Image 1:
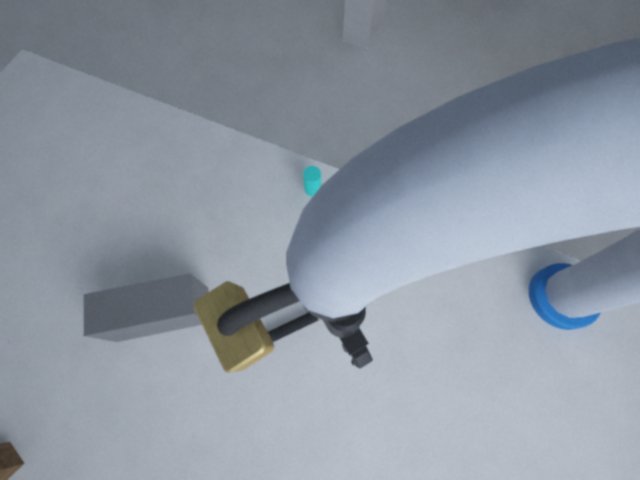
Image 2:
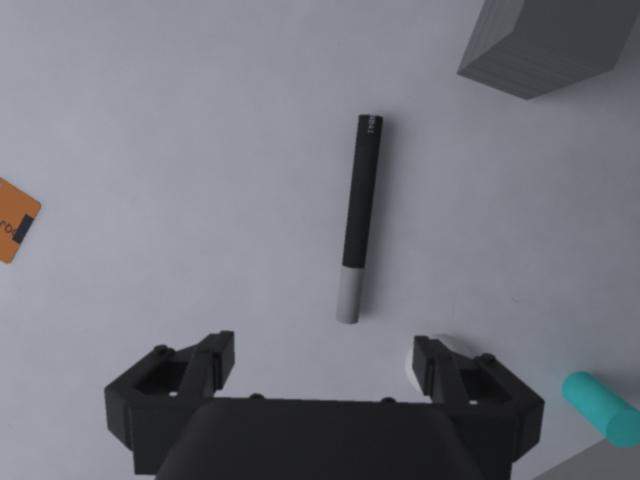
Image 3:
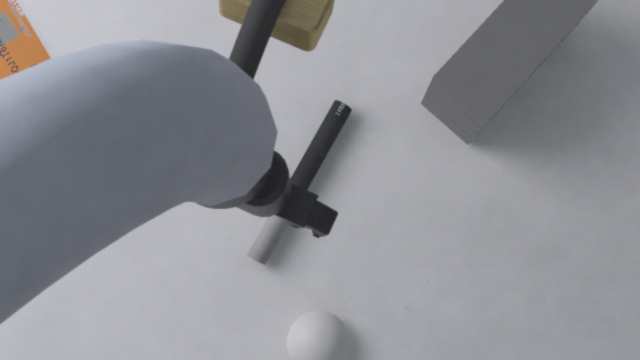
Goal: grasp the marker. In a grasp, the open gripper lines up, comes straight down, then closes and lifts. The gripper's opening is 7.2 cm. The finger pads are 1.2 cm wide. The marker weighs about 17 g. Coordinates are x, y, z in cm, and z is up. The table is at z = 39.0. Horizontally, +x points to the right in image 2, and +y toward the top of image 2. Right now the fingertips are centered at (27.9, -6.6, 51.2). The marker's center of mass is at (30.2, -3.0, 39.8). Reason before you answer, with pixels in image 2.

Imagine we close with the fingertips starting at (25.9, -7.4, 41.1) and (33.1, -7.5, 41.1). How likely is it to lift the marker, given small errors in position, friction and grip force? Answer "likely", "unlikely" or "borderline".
Open fingertips: (295, 290) and (402, 292)
Their height above the table: 2.1 cm
Way in: clear.
Between the pads: nothing. They close 0.5 cm short of it.
Answer: unlikely
